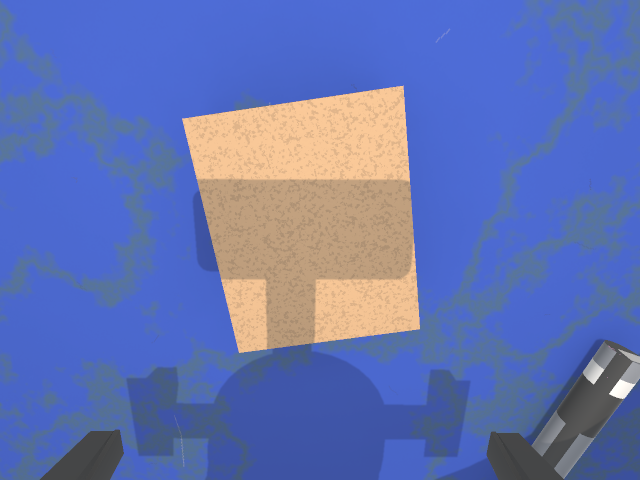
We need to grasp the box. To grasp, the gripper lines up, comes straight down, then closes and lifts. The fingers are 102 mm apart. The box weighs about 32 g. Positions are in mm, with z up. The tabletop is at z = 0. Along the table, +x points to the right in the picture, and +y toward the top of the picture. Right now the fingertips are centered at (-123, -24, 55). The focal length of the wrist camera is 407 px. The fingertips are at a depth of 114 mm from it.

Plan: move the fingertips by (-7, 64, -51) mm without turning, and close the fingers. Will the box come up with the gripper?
Yes.

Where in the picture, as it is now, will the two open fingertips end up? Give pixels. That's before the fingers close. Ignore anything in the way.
(138, 176) and (435, 182)

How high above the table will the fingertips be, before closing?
4 mm

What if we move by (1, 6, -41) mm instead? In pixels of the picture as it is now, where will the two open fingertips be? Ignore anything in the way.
(171, 340) and (447, 342)

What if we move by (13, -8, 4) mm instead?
(168, 474) and (536, 475)

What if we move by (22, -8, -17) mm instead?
(217, 417) and (529, 419)

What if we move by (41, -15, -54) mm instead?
(285, 365) and (528, 367)

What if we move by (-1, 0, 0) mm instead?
(118, 441) and (484, 442)
